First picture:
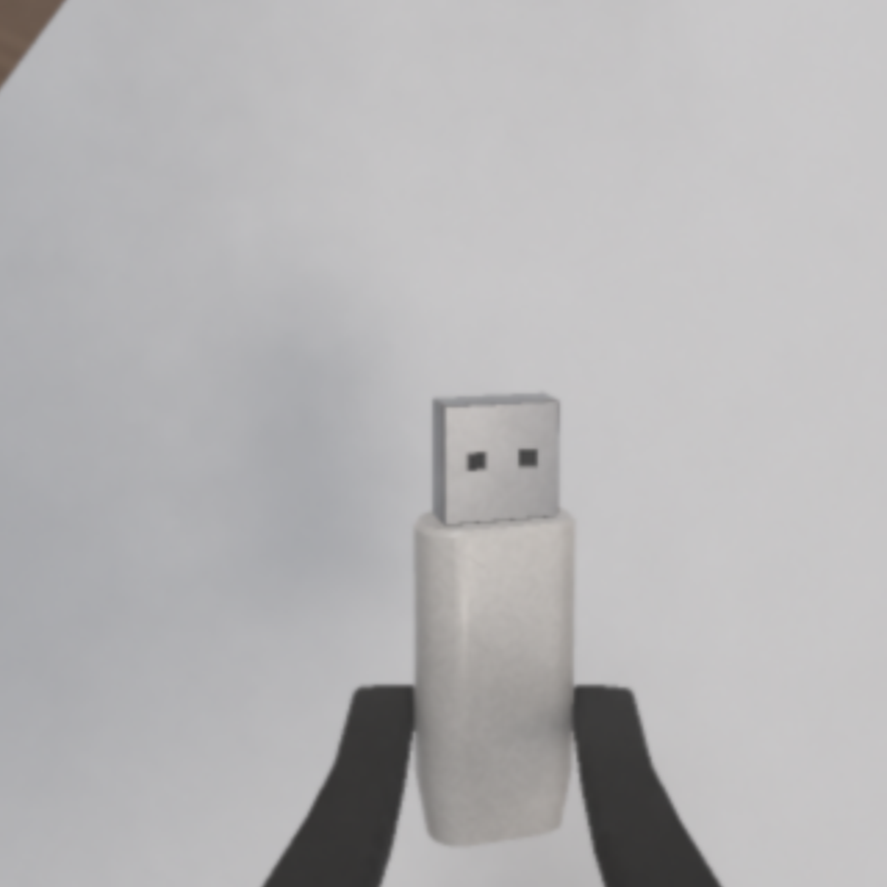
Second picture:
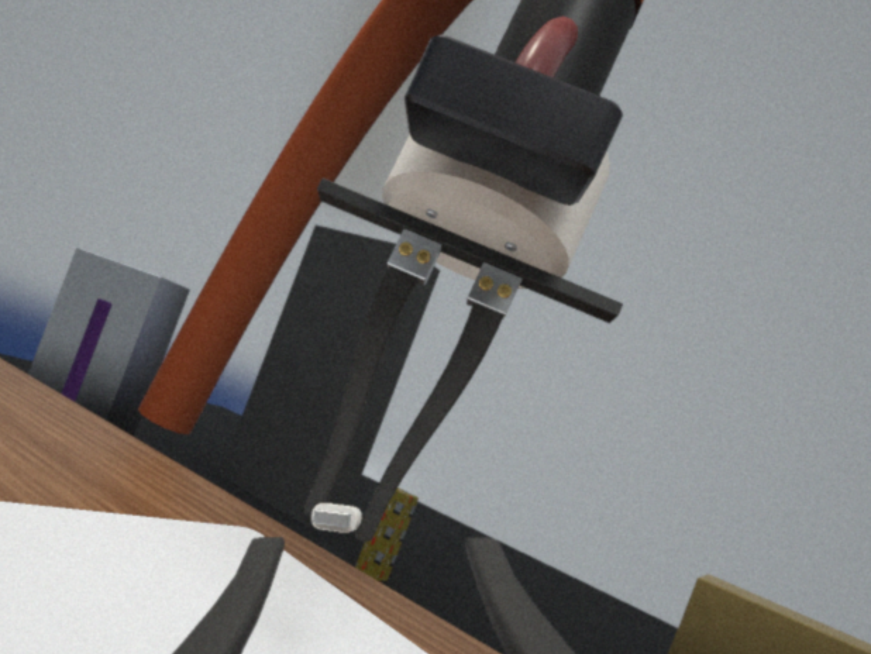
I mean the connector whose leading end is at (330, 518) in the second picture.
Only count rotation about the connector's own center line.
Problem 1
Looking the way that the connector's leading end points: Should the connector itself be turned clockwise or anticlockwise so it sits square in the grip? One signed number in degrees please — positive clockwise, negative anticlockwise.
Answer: -18

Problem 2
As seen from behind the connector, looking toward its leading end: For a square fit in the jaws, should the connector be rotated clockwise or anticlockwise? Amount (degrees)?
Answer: anticlockwise, 18°

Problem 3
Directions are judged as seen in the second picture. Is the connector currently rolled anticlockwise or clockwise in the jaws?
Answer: anticlockwise

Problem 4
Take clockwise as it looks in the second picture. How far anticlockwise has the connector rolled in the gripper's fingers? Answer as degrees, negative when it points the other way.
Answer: 18
